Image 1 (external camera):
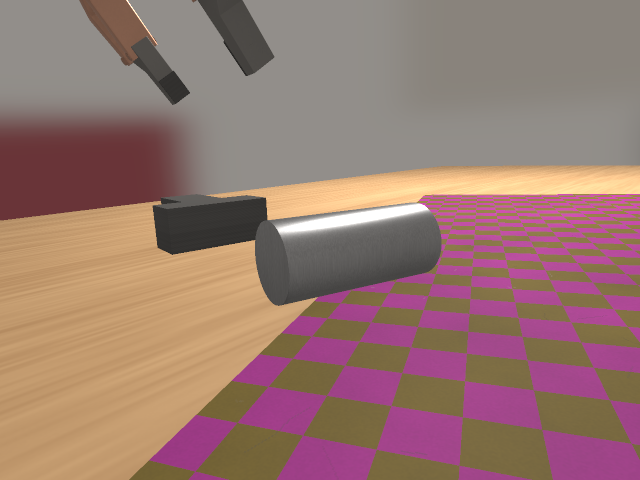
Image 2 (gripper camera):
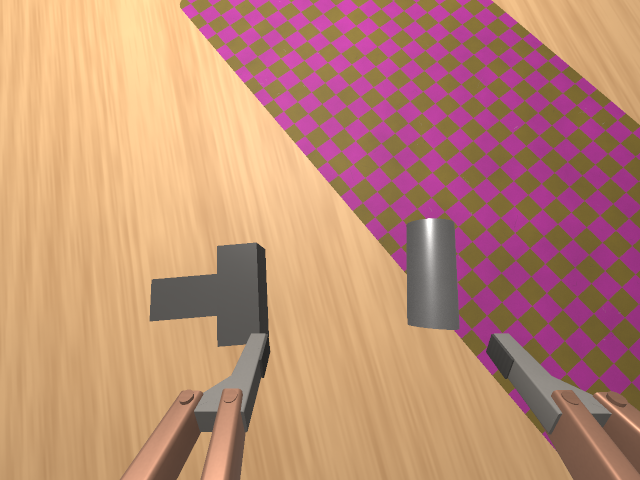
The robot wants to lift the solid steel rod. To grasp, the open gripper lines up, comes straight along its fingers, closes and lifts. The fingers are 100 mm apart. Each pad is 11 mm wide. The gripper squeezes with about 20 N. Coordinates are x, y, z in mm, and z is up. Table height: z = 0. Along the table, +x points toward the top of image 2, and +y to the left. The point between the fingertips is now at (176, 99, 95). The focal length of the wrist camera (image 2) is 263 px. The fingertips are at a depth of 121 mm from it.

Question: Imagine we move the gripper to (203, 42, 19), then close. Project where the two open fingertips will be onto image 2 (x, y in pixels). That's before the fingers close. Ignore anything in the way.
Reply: (366, 287) and (499, 286)

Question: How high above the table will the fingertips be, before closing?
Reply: 19 mm

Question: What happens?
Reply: It's held firmly, and lifts cleanly.

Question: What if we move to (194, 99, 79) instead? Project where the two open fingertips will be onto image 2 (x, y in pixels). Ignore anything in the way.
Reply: (276, 302) and (466, 301)

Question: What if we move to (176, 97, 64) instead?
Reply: (284, 333) and (459, 333)

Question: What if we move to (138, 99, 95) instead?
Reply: (266, 435) and (499, 437)
